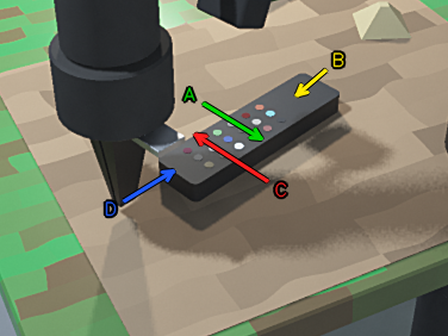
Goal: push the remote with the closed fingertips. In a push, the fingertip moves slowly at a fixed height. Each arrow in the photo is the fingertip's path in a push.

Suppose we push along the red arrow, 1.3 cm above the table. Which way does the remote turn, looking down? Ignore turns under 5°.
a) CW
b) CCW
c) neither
a
